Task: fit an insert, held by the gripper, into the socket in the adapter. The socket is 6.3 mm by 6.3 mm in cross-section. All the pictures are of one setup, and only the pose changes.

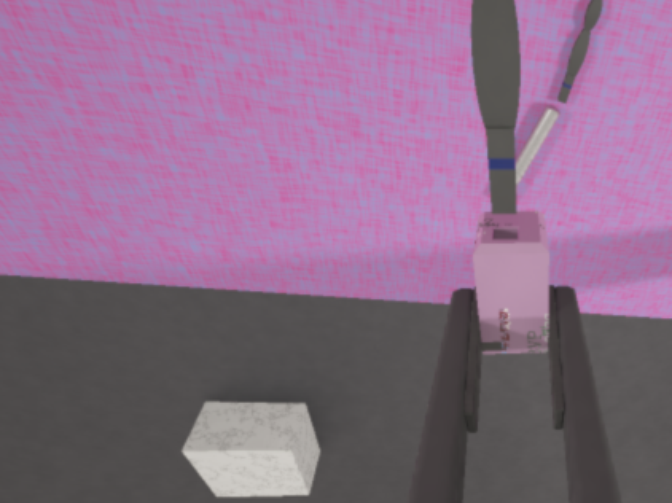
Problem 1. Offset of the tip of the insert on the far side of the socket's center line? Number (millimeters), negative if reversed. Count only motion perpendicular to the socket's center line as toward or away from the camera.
0.0

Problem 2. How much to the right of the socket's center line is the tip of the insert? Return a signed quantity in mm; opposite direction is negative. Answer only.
0.0

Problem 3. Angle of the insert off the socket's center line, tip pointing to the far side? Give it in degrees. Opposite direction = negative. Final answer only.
0
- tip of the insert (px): (504, 208)
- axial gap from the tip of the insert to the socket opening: 6.6 mm

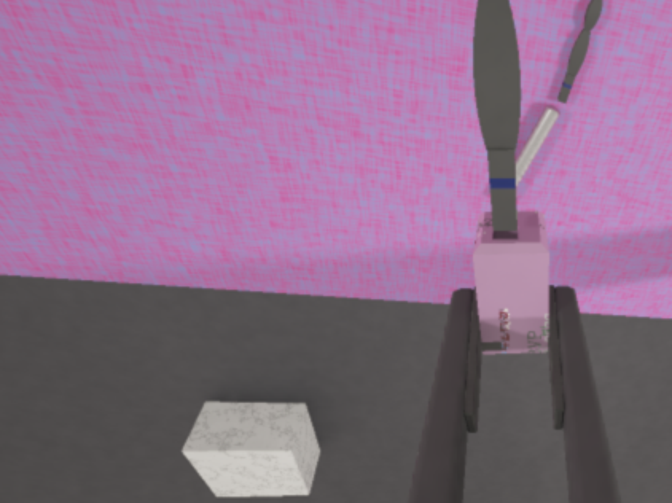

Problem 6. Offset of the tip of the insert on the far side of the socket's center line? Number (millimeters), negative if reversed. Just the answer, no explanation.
0.0

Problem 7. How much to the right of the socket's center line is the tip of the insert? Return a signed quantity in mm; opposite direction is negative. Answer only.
0.0

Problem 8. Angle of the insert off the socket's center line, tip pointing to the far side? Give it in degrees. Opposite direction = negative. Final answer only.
0
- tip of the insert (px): (505, 225)
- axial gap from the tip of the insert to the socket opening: 2.1 mm

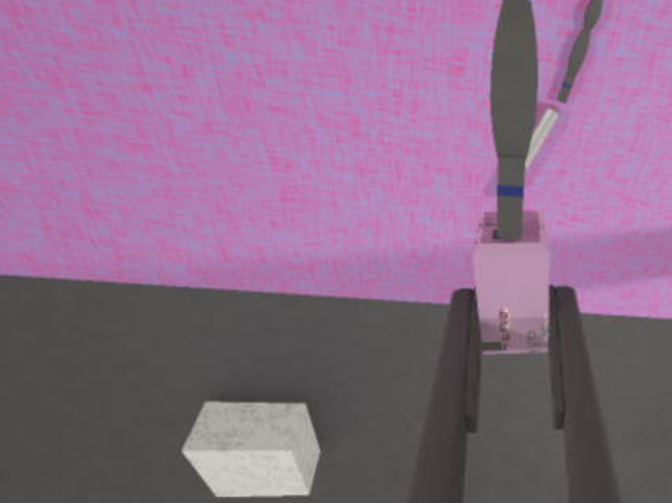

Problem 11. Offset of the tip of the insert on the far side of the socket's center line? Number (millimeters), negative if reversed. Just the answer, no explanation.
-2.6

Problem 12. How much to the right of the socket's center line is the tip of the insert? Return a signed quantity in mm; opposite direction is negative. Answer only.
0.9

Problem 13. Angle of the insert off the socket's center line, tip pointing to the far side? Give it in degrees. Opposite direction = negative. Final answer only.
0
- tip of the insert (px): (509, 233)
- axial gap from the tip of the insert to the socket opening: 1.2 mm

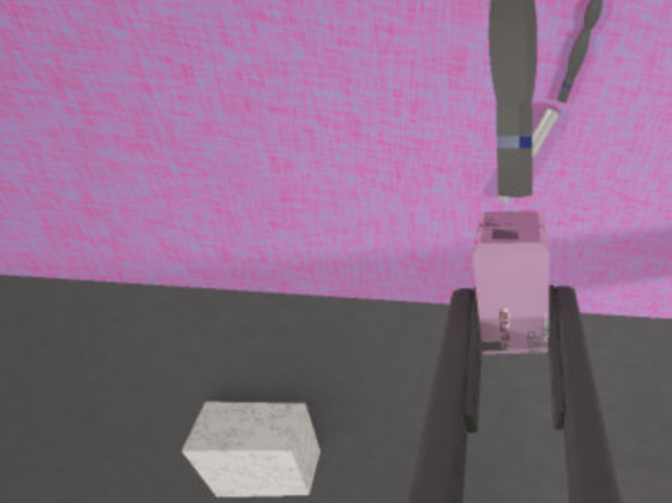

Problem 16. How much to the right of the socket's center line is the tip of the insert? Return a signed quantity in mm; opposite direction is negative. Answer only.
2.8

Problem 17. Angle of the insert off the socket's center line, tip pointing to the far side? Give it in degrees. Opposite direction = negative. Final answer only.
-17
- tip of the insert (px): (515, 196)
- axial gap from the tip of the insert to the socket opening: 9.9 mm

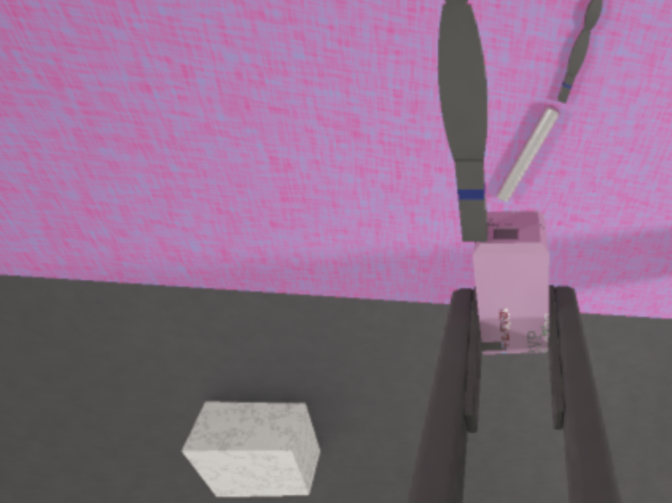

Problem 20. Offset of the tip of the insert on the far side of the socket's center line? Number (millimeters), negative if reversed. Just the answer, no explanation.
-1.1

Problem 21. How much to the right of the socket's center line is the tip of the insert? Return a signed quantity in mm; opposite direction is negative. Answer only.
-7.6

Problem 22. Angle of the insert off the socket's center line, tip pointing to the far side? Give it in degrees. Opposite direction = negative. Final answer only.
0
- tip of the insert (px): (475, 236)
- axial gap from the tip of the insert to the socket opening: 0.2 mm

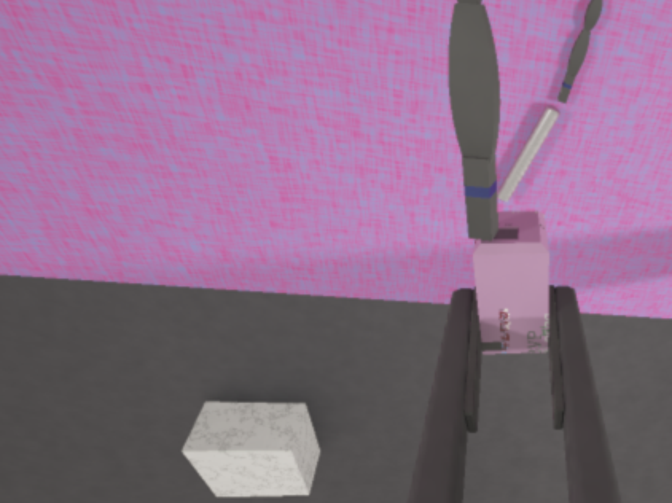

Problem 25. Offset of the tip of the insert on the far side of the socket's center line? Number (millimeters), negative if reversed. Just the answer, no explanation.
-0.8

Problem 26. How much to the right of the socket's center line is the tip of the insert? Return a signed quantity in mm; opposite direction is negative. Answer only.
-5.6

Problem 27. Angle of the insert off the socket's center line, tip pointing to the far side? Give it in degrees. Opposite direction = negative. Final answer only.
-2
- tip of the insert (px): (483, 234)
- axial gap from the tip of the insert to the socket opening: 0.3 mm

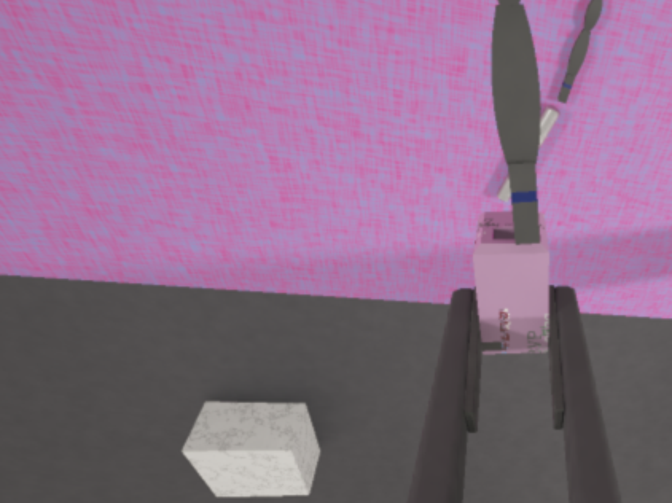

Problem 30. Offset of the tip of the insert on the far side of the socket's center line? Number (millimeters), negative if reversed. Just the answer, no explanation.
-3.8

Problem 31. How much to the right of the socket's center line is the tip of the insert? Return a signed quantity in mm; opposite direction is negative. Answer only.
5.4

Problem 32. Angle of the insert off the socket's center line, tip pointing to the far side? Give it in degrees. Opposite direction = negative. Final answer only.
0
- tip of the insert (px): (527, 238)
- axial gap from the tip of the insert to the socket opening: 0.3 mm

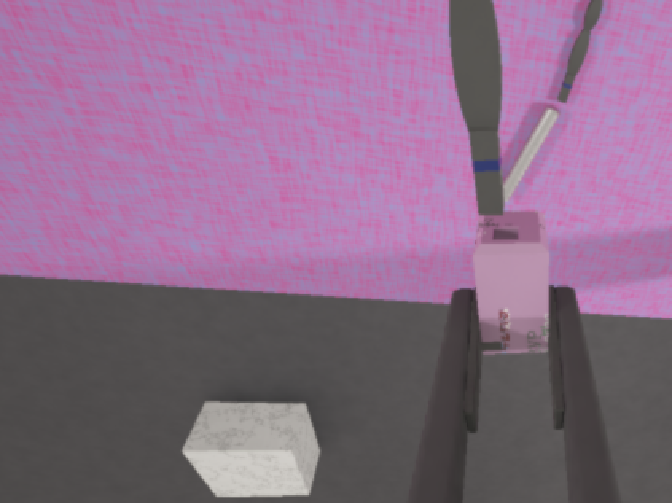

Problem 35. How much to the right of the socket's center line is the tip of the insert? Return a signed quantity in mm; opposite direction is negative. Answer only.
-3.1

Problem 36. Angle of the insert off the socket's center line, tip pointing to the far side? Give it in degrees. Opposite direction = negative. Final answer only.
0
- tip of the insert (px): (491, 210)
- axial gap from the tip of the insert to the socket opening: 6.2 mm
